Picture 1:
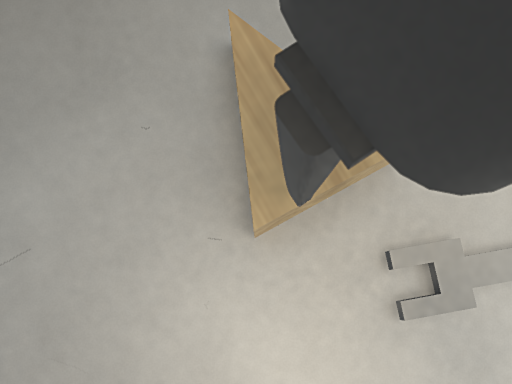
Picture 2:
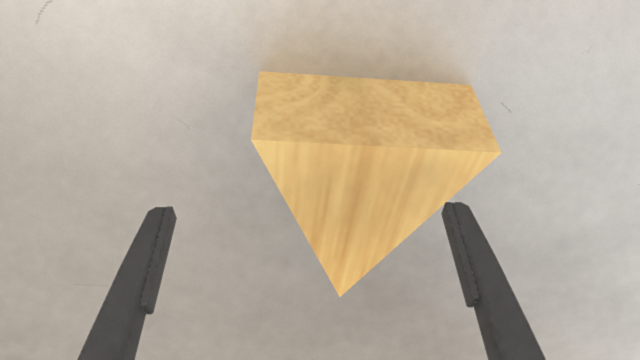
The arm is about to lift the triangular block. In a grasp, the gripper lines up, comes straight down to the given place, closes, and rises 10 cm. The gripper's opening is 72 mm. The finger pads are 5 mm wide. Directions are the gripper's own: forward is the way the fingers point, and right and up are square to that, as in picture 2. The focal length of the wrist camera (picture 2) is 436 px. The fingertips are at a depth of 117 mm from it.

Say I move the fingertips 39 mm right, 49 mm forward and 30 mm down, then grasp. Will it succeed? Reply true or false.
false
